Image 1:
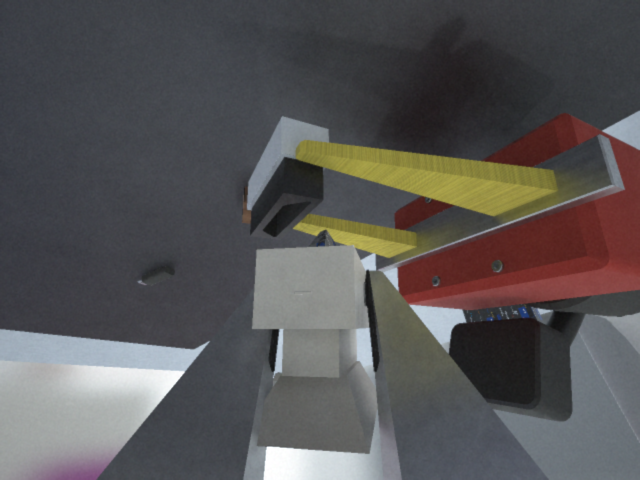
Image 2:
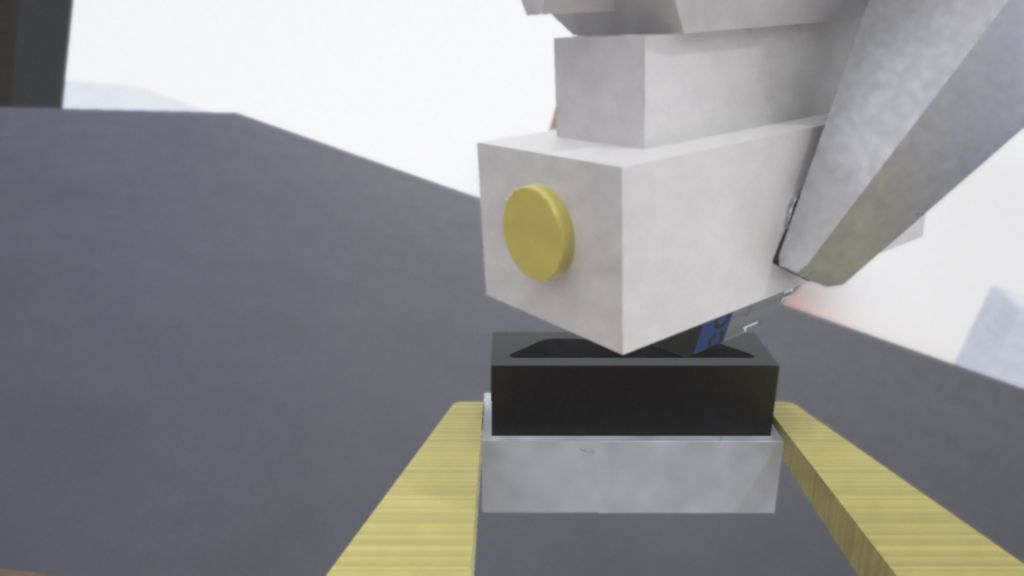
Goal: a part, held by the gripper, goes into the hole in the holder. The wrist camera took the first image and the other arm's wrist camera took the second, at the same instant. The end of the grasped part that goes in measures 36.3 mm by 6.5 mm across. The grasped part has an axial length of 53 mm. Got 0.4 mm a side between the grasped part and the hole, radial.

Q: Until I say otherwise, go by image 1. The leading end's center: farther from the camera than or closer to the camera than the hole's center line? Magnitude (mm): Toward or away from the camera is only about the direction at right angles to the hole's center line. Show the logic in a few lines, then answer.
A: Image 1: leading end at (326,235), hole at (281,220)
Image 2: leading end at (715,338), hole at (628,348)
Let g be the gap along the axis, d the offset away from image 1's camera, and s the offset to the right in image 1
s ≈ 15.3 mm
In image 1 it looks 4.6 mm out along the axis: 0.93 g + 0.36 d - 0.03 s = 4.6
In image 2 it looks 11.6 mm across the axis (right is positive): -0.86 d + 0.52 s = 11.6
Solving: g = 7.1 mm, d = -4.2 mm
Answer: 4.2 mm closer

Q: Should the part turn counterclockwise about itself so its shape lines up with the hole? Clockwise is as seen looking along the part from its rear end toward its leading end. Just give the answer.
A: no

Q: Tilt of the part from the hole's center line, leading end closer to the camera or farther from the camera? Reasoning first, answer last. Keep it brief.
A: If it were straight, the part would be seen about 72° from end-on
It's seen about 74° from end-on
Its rear end leans 74 - 72 = 2° farther from the camera, so its leading end points closer to the camera
Answer: closer

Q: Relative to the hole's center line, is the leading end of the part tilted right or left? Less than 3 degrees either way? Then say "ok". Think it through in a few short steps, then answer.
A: Leading end at (326,235)
50 mm back along its center line: (326,401)
If it were straight, that would be at (330,402)
The difference has a component of 3.2 px left
At about 3.47 px/mm, that's 3.2 / 3.47 = 0.9 mm
Its rear end leans asin(0.9 / 50) = 1° that way, so its leading end points right
Answer: ok

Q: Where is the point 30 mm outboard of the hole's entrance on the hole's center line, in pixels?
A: (279,308)

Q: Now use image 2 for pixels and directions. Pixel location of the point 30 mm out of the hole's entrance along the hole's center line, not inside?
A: (639,154)

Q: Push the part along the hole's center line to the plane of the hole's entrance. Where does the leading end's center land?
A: (711,385)

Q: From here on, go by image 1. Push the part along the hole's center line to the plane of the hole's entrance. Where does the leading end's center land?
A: (326,216)

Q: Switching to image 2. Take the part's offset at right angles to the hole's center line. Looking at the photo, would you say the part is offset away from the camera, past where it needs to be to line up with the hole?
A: No

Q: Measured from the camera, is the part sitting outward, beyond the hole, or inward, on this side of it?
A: Inward
